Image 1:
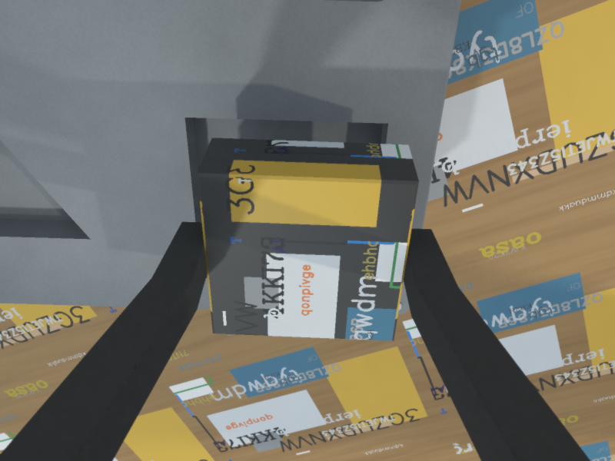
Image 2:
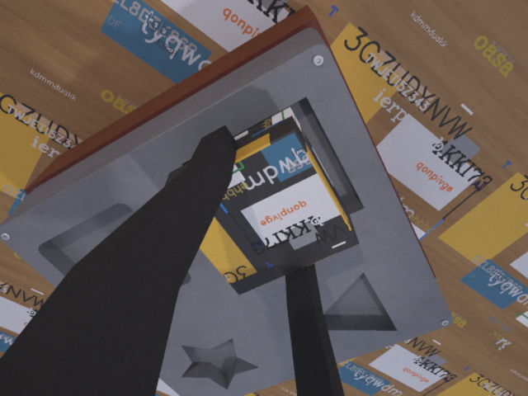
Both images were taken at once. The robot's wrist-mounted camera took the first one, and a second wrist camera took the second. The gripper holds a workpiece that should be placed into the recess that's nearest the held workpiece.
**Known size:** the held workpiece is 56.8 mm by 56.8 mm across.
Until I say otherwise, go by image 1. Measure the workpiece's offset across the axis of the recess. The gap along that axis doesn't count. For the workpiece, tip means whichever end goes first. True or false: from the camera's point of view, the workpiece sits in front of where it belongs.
True
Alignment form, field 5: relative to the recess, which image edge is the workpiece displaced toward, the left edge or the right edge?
Right edge
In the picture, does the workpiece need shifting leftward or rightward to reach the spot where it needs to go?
It needs shifting leftward.
